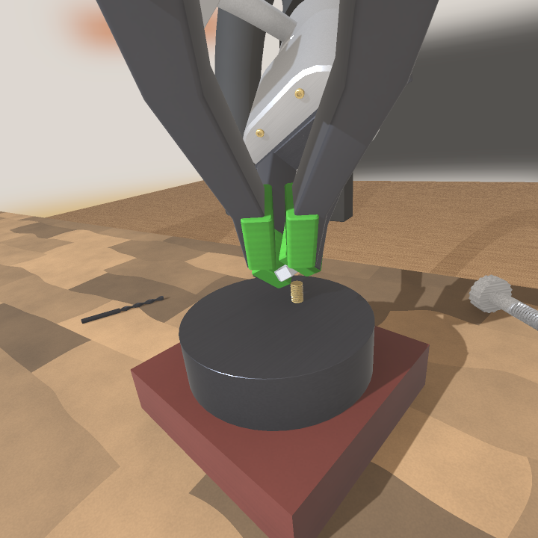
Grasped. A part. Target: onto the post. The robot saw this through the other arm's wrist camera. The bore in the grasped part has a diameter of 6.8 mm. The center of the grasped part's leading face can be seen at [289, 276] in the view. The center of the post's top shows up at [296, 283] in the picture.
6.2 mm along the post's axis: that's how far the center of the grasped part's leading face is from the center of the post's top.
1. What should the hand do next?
Tilt the part's rear end 27 degrees to the right and 16 degrees nearer to the camera, pivoting on its leading end. Shift the part 3 mm to the right and 5 mm further from the camera. Then guide it straight on.
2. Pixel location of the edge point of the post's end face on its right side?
[302, 282]
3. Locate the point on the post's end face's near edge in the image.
[296, 285]
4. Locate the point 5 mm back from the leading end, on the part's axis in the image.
[284, 266]
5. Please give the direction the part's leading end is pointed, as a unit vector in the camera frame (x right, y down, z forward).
[0.51, 0.86, 0.07]
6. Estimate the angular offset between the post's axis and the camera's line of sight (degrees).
65
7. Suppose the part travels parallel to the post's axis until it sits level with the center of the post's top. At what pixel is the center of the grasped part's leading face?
[290, 288]
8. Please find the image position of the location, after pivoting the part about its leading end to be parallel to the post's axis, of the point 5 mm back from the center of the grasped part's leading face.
[289, 265]
